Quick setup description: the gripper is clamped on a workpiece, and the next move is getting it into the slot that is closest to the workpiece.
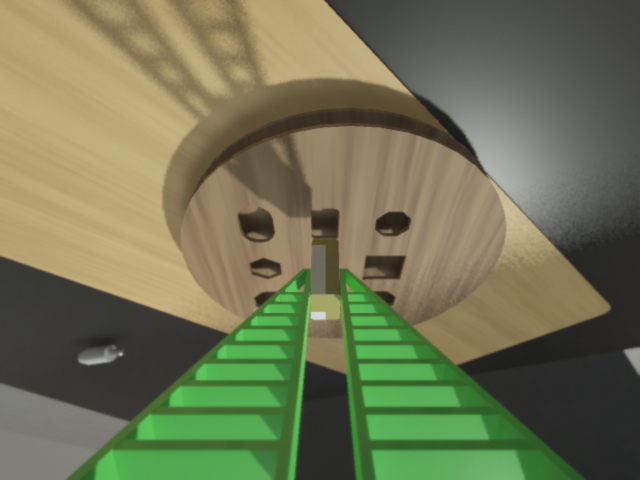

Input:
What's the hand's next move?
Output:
It's lined up and straight, so push it straight in.
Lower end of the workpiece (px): (325, 253)
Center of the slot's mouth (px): (324, 224)
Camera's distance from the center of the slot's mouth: 14.9 cm
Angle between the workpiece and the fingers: 31°
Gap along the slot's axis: 17 mm
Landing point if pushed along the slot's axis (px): (324, 224)
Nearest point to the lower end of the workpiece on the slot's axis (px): (325, 253)
